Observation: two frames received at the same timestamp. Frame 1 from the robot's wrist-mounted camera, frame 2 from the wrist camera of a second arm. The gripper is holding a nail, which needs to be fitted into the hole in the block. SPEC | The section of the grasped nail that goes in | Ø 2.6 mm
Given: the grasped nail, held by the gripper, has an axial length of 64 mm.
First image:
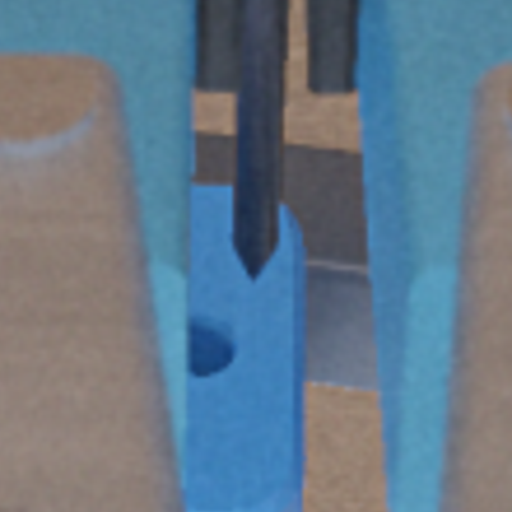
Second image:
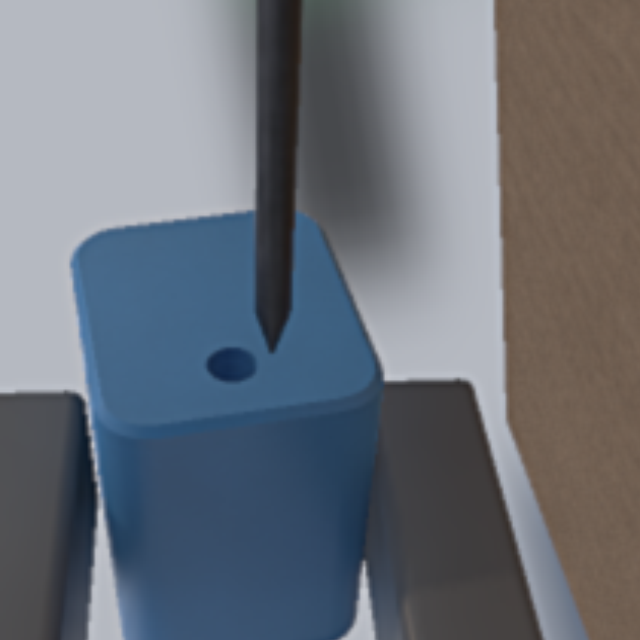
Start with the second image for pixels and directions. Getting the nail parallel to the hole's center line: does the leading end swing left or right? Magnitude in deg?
0.1 degrees right

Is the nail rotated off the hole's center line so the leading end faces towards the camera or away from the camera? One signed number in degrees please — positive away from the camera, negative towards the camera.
-0.3

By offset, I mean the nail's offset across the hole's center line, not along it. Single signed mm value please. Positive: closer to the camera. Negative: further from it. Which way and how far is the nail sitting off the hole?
2.3

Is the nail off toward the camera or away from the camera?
toward the camera

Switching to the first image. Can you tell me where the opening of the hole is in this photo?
[202, 345]

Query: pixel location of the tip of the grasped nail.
[253, 278]

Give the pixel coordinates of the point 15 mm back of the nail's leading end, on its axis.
[259, 126]

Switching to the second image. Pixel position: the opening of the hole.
[232, 364]

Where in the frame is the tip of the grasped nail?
[272, 352]

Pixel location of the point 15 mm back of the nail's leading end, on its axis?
[276, 174]

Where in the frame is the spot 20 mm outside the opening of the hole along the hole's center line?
[229, 131]

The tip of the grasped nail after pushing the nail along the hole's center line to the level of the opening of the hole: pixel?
[271, 385]

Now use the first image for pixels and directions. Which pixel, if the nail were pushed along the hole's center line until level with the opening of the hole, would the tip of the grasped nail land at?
[252, 308]

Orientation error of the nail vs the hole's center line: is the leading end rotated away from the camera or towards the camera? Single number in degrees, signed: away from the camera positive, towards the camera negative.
-0.1

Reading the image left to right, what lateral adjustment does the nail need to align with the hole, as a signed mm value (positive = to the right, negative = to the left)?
-2.8 mm
